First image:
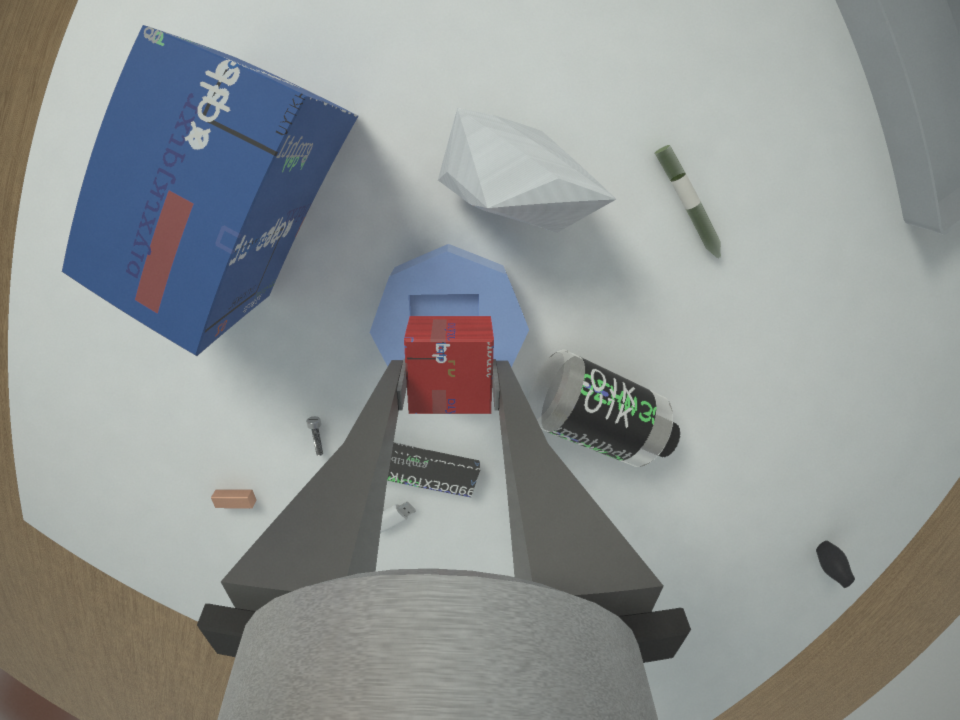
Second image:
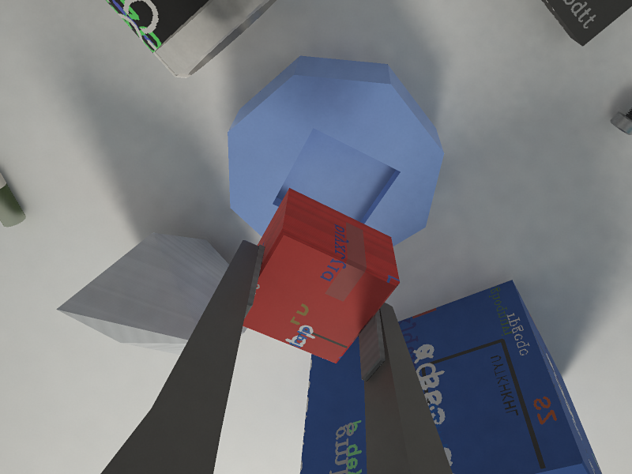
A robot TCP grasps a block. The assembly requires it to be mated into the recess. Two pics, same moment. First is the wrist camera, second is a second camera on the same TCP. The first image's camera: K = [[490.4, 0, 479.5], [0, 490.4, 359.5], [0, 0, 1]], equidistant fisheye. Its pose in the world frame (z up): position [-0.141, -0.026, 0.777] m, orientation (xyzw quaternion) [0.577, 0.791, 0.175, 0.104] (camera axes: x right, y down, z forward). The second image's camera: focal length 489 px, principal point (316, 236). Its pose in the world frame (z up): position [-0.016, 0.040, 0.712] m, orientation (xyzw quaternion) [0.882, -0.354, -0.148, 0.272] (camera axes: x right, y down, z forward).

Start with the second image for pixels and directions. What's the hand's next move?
Swing the block's back end 4 degrees away from the camera, pivoting on its leading end. Shift the block 3.9 mm right and 1.0 mm towards the camera. Then guide it straight in.
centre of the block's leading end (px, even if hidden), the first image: (450, 351)
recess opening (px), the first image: (444, 327)
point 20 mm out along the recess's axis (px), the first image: (442, 344)
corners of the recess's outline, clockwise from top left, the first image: (408, 295), (479, 293), (479, 358), (411, 359)
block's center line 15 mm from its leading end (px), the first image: (449, 371)
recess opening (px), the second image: (334, 188)
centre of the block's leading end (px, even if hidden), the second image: (314, 253)
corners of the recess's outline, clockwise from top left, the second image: (313, 128), (400, 171), (352, 240), (272, 203)
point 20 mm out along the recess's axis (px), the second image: (331, 225)
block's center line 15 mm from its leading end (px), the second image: (312, 290)
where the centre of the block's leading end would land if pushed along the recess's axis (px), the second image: (321, 190)
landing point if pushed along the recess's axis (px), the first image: (451, 322)

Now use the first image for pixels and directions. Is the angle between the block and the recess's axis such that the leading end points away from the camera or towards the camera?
towards

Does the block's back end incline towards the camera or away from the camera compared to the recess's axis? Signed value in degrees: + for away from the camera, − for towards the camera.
4

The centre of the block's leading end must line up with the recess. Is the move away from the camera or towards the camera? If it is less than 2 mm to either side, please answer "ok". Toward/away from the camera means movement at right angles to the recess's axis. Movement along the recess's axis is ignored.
away
